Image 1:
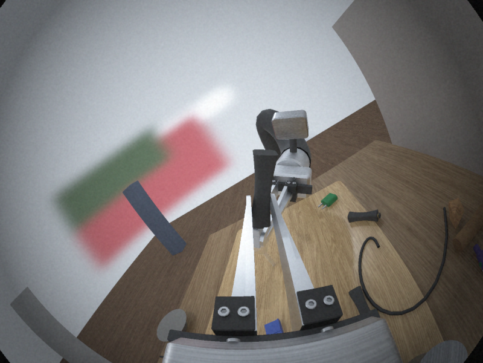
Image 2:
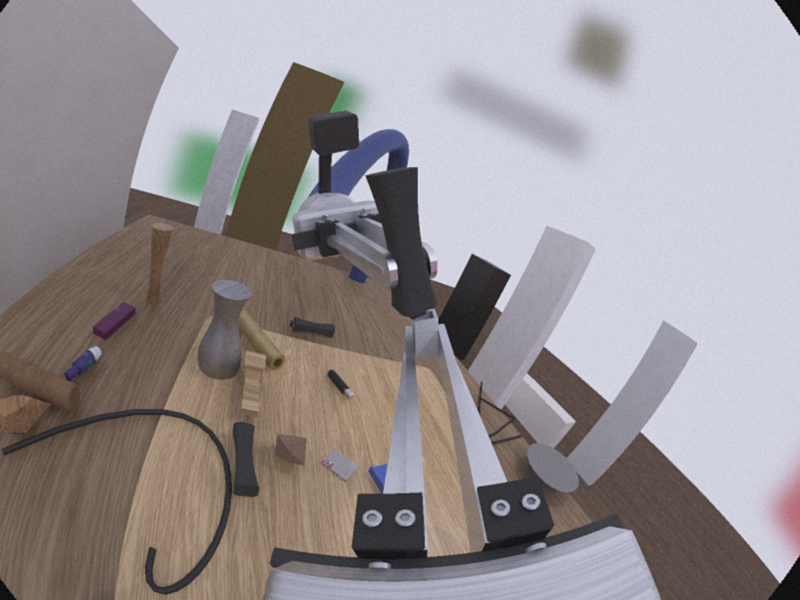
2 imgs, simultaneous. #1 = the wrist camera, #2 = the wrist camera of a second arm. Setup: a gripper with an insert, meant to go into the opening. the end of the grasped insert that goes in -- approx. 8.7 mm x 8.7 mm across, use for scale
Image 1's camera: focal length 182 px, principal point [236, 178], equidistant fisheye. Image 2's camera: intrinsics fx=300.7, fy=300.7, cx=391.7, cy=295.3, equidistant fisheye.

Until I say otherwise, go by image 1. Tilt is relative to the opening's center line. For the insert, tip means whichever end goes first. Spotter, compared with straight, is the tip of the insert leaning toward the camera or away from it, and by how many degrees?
Toward the camera, 2°
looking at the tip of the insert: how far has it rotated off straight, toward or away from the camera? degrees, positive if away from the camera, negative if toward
-2°
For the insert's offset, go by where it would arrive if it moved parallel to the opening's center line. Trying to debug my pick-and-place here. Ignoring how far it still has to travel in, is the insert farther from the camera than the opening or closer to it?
Closer
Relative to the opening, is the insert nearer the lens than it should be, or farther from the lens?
Nearer
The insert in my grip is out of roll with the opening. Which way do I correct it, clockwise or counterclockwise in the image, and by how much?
Clockwise, by 21°.
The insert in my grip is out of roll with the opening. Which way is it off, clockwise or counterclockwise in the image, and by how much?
Counterclockwise, by 21°.
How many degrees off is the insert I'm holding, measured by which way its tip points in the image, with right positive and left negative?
-6°
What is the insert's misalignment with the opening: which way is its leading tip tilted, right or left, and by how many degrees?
Left, 6 degrees
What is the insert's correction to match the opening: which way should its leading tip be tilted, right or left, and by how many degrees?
Right, 6 degrees
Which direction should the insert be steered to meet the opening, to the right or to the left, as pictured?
It should be steered to the left.
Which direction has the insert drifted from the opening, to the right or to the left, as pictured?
It has drifted to the right.
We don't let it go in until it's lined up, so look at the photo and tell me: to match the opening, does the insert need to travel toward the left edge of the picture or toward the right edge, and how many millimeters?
Toward the left edge, 4.4 mm
